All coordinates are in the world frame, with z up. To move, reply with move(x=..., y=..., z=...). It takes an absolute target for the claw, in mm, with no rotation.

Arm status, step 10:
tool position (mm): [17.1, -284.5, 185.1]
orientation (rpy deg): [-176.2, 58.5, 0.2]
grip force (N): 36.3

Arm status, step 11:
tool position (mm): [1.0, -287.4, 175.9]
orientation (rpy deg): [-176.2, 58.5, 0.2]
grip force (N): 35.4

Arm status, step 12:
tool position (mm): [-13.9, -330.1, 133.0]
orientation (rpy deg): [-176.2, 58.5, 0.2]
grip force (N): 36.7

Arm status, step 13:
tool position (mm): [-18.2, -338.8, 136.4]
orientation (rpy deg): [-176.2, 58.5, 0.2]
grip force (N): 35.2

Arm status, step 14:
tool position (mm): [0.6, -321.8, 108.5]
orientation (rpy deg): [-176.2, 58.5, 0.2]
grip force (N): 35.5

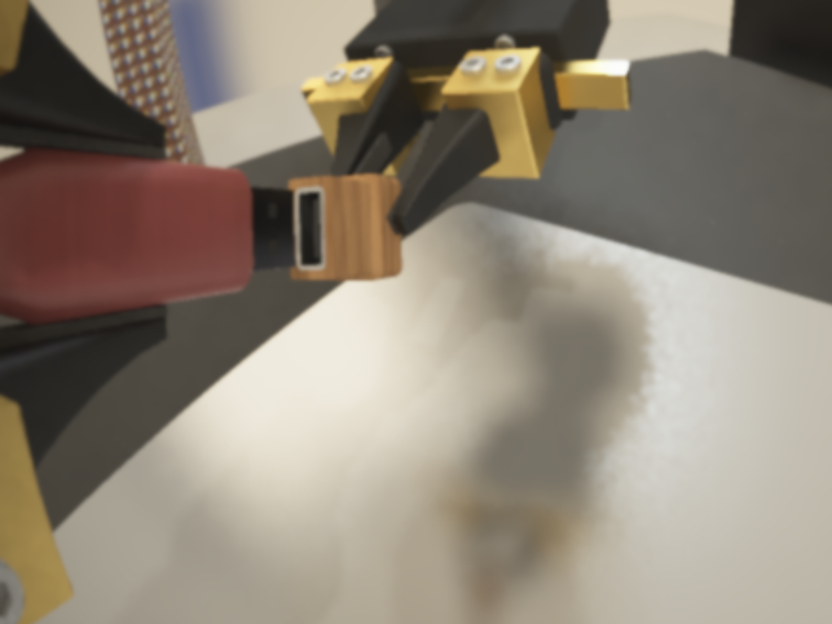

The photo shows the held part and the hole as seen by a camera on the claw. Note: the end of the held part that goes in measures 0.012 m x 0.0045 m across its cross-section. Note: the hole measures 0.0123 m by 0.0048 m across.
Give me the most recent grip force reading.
35.5 N

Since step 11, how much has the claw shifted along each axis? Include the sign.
[-0.4, -34.4, -67.4]
